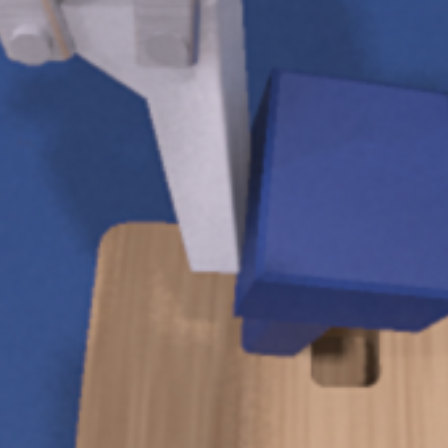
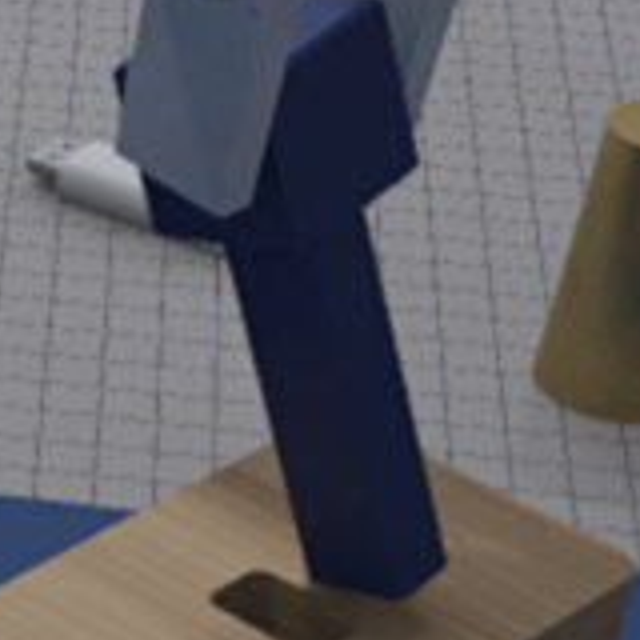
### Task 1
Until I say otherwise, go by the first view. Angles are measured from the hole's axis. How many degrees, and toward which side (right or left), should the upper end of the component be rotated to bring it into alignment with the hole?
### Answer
10° to the left

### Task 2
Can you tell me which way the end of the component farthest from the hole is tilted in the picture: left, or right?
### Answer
Right

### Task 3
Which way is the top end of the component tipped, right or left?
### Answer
It's tipped right.

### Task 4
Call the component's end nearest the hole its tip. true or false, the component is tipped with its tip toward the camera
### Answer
false

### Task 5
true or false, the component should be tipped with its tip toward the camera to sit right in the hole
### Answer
true

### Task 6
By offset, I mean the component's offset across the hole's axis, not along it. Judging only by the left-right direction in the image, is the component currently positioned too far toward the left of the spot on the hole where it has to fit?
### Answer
Yes

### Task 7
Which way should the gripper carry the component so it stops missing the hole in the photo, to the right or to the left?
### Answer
It should carry it to the right.

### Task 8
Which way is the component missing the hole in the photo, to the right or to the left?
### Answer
It's missing it to the left.

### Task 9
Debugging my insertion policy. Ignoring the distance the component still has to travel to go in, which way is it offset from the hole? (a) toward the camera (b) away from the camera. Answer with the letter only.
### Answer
b
